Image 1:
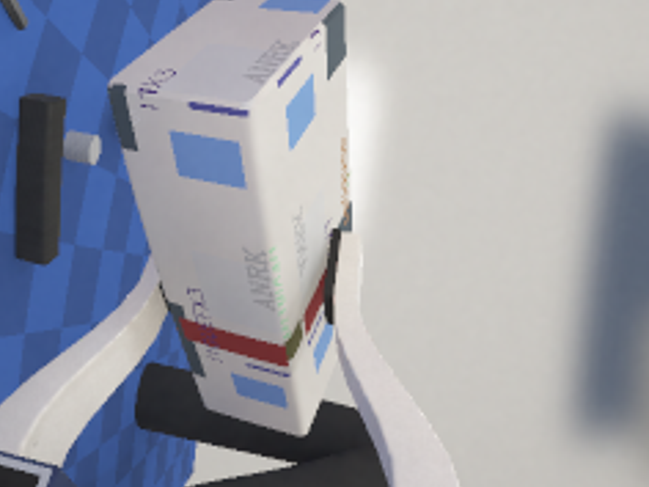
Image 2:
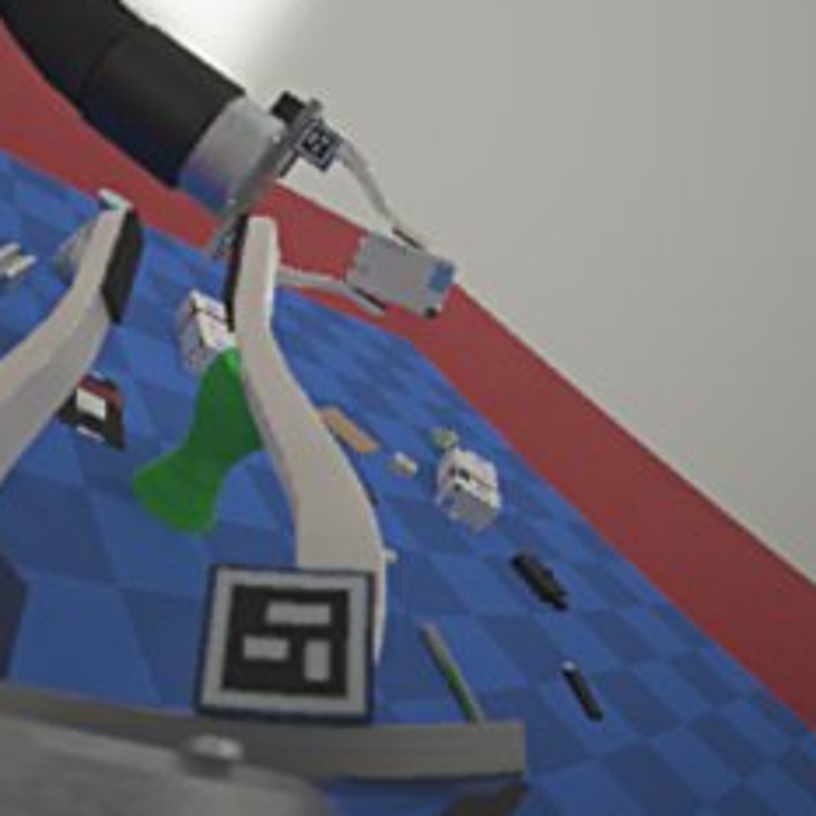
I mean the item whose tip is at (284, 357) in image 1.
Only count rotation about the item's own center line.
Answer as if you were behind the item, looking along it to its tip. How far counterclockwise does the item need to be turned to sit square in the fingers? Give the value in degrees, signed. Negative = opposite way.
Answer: 13
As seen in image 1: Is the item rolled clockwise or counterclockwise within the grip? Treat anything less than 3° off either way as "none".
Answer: clockwise
